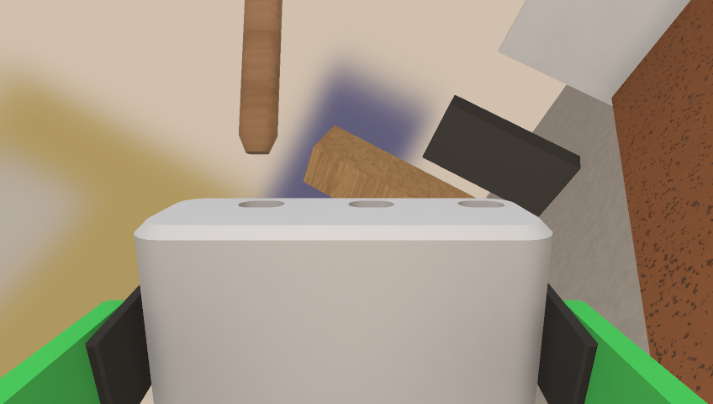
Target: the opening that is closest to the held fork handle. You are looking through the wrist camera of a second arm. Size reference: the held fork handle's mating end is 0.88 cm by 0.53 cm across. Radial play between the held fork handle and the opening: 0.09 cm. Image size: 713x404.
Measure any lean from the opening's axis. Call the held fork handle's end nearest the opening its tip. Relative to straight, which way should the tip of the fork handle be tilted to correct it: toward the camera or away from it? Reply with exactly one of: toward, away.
away
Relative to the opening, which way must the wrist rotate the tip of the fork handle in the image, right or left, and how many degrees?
Right, 4.9 degrees
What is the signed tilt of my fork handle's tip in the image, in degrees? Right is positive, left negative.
-4.9°
